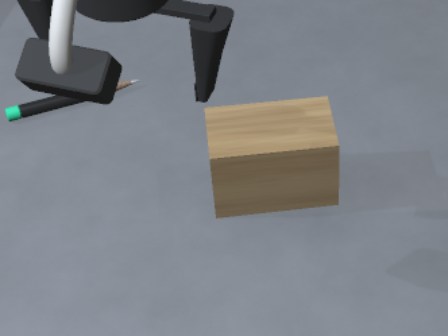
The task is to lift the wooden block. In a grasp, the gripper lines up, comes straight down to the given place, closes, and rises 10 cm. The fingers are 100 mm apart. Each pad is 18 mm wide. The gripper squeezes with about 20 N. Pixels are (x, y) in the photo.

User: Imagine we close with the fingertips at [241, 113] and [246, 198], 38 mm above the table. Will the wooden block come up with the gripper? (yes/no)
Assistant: yes
